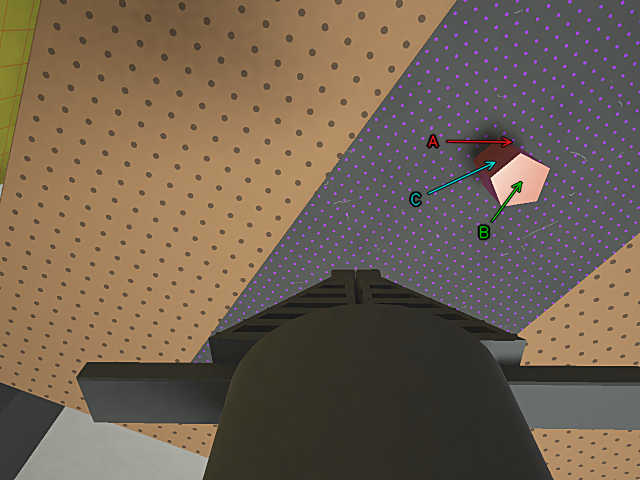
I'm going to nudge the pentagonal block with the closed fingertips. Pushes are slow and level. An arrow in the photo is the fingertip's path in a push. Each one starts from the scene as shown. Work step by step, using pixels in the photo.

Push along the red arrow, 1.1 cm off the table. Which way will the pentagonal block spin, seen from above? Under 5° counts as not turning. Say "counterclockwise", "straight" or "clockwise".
Center of mass: (508, 172)
Path: (447, 141) to (510, 142)
Looking along the push, its line passes 1.9 cm left of the center of mass.
Pushing on the left turns it clockwise.
Answer: clockwise

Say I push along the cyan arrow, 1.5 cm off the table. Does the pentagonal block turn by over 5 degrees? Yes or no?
Center of mass: (508, 172)
Path: (428, 193) to (494, 162)
Looking along the push, its line passes 0.9 cm left of the center of mass.
Pushing on the left turns it clockwise.
Answer: Yes
